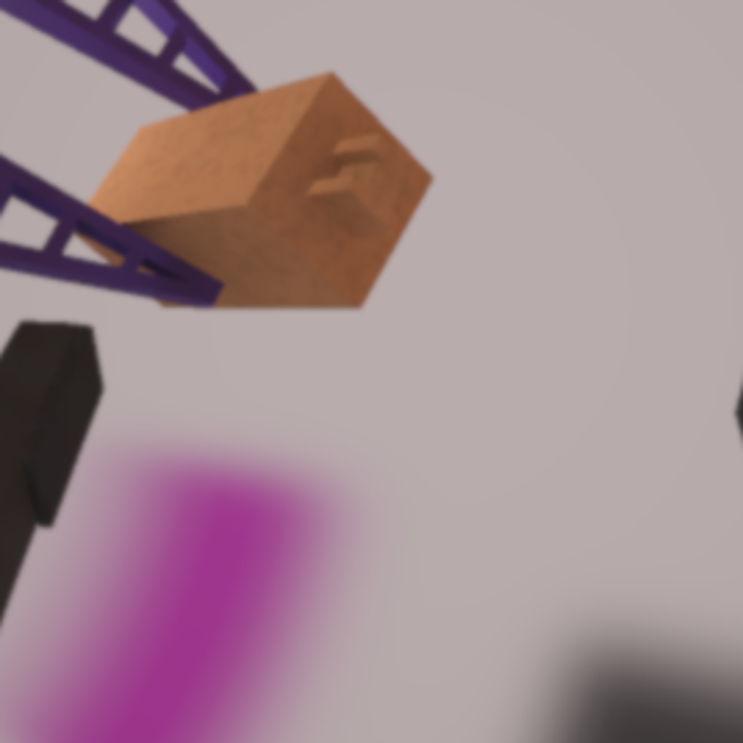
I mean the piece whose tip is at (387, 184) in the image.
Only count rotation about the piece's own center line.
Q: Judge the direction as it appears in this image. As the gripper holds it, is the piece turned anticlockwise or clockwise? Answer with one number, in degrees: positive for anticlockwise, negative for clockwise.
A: -4

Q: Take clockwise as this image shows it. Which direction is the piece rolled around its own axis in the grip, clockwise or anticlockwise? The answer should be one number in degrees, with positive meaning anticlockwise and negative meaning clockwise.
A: -4

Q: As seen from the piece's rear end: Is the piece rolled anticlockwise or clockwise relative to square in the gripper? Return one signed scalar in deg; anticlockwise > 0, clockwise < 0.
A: 4
